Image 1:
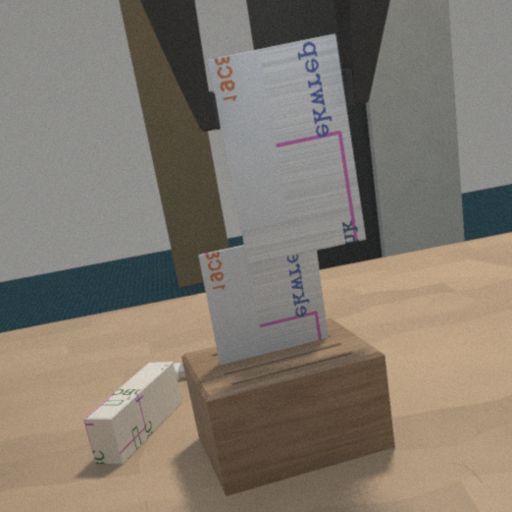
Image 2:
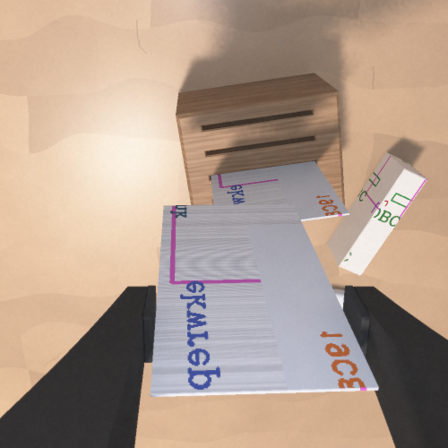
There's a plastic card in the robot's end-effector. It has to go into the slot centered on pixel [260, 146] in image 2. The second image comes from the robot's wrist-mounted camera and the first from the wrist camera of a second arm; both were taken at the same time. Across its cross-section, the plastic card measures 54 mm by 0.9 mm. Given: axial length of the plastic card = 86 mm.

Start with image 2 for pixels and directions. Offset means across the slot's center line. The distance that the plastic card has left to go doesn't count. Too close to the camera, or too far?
Too far.
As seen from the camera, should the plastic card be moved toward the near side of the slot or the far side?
near
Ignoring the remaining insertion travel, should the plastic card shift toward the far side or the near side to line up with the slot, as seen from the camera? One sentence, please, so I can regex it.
It should shift toward the near side.
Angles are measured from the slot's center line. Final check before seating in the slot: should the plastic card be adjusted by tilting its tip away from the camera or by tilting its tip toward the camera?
It should be adjusted by tilting its tip 2° away from the camera.
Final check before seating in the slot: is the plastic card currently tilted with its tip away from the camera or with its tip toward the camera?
It is tilted with its tip 2° toward the camera.
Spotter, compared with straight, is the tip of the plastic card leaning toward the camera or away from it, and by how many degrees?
Toward the camera, 2°
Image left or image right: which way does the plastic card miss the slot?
Image left
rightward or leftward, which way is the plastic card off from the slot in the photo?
leftward
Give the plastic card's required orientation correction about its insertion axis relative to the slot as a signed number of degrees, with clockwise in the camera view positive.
-9°
